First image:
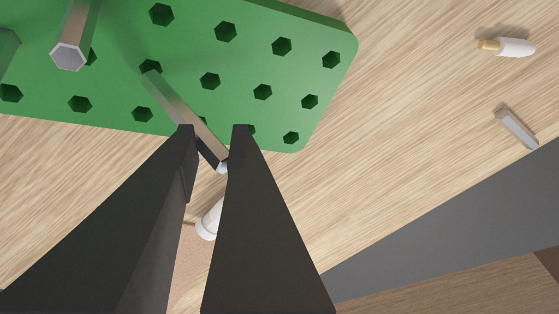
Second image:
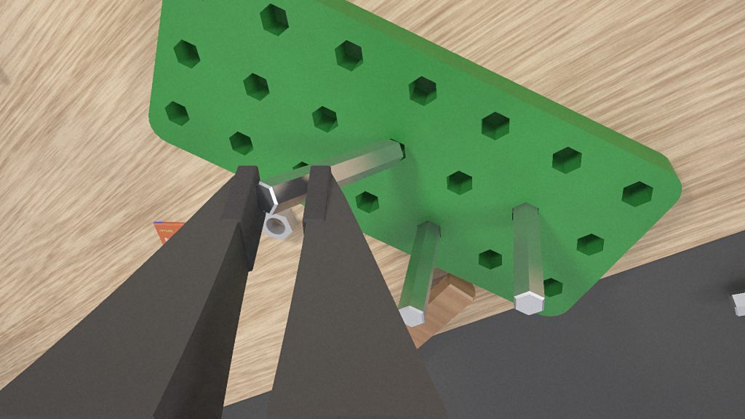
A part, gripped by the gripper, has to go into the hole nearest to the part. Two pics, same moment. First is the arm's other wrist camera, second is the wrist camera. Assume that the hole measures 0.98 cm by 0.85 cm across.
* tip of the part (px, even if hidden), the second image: (393, 151)
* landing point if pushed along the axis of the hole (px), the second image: (395, 146)
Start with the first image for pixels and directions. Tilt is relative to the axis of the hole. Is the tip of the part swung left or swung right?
It's swung left.
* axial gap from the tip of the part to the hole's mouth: 3.6 mm
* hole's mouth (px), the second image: (392, 151)
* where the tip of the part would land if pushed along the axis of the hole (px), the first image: (150, 73)
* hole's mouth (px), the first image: (151, 69)
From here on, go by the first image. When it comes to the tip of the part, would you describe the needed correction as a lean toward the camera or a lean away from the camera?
Away
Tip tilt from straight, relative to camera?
4° toward the camera.
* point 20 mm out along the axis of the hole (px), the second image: (380, 182)
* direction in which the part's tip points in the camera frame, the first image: [-0.63, -0.65, 0.42]
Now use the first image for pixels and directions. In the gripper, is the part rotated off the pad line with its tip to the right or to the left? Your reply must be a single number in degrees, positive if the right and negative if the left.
-39
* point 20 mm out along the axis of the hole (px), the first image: (150, 96)
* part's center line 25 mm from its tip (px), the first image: (182, 114)
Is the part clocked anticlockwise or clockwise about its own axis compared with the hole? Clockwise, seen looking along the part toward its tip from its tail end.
anticlockwise
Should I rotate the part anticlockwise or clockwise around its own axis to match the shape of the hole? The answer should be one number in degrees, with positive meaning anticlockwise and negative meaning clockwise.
-21
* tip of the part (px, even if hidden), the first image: (150, 77)
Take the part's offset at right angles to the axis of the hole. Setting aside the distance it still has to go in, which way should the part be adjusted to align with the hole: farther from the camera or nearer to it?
Nearer
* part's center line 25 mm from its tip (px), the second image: (342, 170)
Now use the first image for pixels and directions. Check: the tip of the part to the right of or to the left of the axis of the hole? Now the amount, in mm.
left, 0.3 mm
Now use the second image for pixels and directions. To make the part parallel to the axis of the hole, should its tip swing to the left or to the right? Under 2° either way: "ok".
left
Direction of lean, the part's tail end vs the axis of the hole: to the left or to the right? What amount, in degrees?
left, 29°
